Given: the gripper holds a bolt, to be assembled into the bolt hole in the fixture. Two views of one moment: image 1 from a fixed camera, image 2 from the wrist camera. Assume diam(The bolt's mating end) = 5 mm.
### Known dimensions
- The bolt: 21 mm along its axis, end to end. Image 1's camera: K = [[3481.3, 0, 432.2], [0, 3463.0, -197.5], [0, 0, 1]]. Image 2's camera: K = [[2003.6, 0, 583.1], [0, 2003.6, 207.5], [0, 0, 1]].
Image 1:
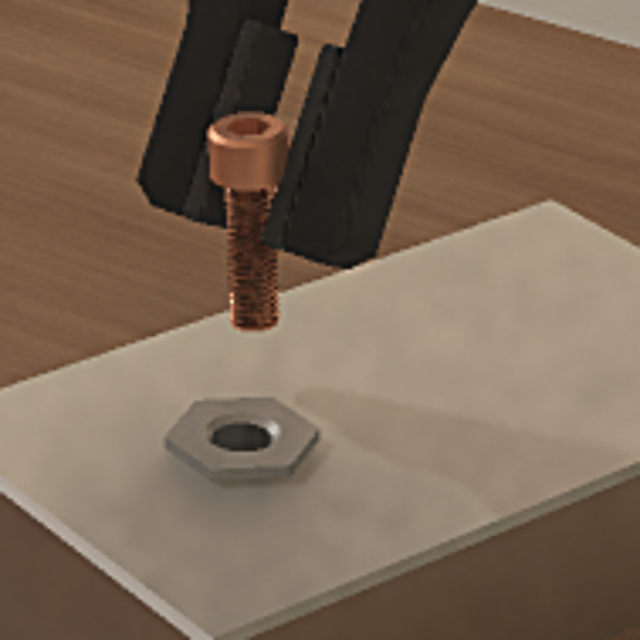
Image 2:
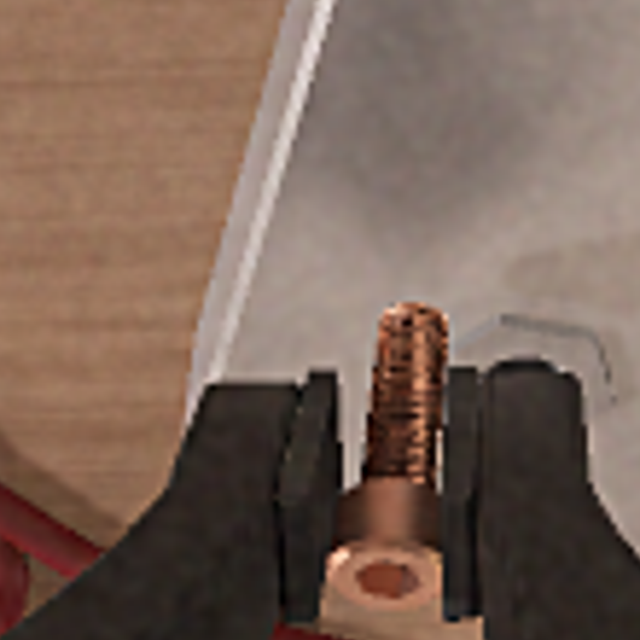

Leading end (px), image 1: [254, 321]
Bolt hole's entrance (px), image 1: [242, 432]
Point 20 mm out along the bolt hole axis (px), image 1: [247, 244]
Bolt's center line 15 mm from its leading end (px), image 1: [250, 183]
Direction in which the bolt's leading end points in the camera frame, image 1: [0.01, 0.95, 0.32]
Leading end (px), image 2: [414, 323]
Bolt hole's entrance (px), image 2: [522, 388]
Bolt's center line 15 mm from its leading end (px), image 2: [396, 501]
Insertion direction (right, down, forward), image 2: [-0.04, -0.71, 0.70]
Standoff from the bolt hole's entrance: 4.1 mm
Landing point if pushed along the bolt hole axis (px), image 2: [415, 280]
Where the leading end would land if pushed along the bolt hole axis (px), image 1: [253, 358]
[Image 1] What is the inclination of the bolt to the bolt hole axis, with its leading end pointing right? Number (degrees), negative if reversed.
3
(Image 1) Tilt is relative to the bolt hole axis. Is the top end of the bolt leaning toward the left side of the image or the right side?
Left side
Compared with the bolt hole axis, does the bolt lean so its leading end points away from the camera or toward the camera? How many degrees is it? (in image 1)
Toward, 1 degree
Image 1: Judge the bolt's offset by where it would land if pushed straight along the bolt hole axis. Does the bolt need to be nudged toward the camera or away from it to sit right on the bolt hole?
Toward it
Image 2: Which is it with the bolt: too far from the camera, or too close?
Too close to the camera, 12.0 mm.
